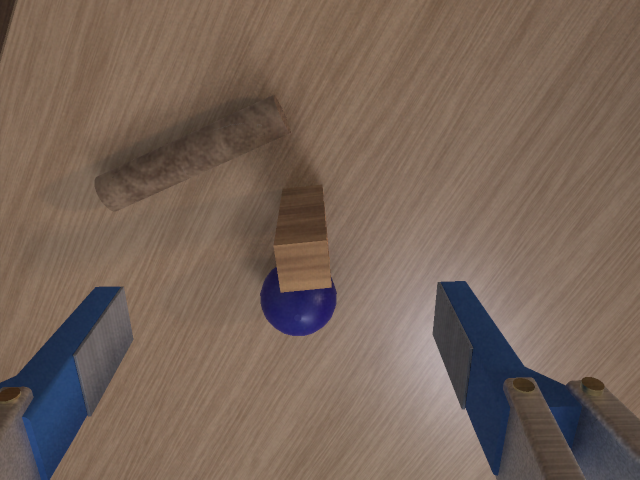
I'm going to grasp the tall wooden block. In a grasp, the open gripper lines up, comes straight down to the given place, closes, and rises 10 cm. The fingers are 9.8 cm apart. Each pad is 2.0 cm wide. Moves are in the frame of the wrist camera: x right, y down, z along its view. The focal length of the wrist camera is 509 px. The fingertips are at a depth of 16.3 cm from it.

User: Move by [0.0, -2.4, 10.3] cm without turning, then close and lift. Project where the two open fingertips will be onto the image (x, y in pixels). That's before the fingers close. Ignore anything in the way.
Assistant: [202, 239] and [389, 237]

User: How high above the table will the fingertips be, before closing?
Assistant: 3.6 cm

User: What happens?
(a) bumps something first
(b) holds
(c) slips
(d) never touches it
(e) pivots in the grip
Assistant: b

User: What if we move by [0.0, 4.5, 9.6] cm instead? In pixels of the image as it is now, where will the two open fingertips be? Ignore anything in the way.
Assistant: [199, 374] and [392, 370]

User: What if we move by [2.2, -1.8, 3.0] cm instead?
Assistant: [217, 254] and [476, 250]

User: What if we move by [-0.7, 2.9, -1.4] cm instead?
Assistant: [88, 421] and [422, 414]

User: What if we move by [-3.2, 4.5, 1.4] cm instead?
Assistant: [52, 437] and [335, 431]

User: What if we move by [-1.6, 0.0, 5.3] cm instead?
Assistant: [137, 295] and [369, 291]

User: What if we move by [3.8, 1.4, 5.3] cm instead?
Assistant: [266, 327] and [496, 323]

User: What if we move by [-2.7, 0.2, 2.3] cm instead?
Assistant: [78, 310] and [347, 305]

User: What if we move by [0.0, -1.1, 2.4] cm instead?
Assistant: [153, 275] and [419, 271]
